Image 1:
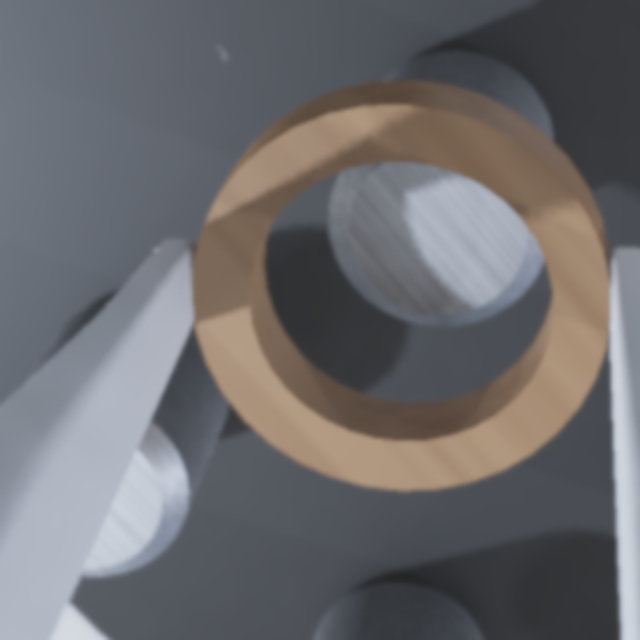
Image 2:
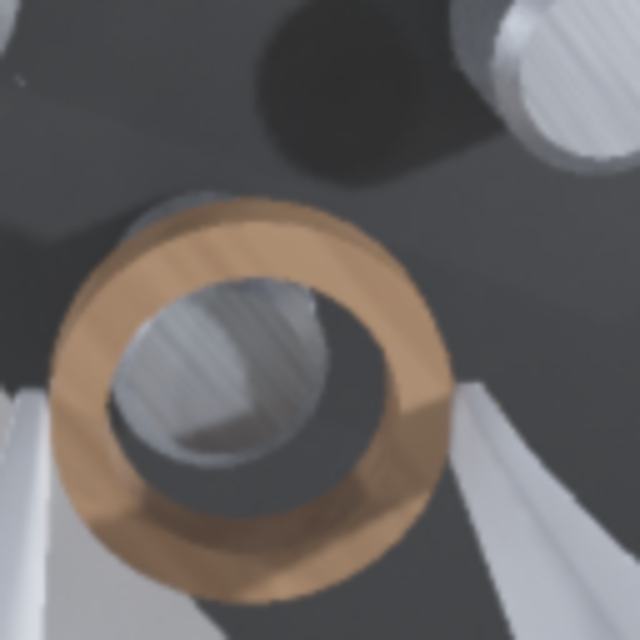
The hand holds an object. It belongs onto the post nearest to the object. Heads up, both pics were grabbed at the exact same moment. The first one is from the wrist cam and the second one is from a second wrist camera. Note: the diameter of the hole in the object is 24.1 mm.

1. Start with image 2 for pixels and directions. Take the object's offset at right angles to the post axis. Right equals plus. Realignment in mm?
-2.0 mm
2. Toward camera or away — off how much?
0.8 mm toward the camera.
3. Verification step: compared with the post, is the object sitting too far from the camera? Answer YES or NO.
NO
